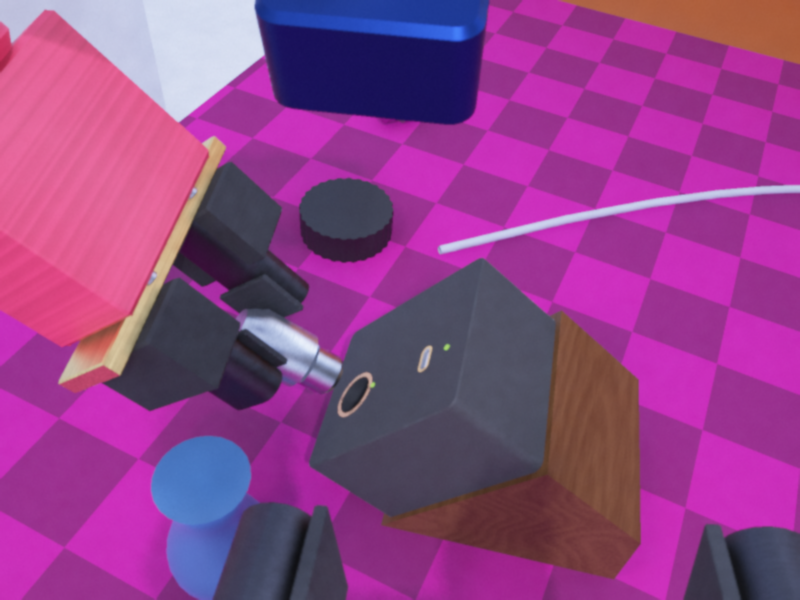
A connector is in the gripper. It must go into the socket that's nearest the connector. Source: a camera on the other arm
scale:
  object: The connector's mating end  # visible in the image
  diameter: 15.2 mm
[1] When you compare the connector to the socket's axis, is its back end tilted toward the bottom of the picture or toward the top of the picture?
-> down
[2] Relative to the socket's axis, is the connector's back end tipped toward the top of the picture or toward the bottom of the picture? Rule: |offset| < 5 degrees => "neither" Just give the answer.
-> down
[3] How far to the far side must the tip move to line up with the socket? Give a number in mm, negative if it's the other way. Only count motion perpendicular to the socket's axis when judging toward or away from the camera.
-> 4
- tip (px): (334, 377)
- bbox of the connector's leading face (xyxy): [325, 364, 342, 391]
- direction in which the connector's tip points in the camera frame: [0.77, 0.48, 0.42]
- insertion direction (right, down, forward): [0.72, 0.57, 0.39]
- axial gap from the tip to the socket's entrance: 12 mm
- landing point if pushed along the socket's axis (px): (359, 395)
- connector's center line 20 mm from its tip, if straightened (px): (290, 347)
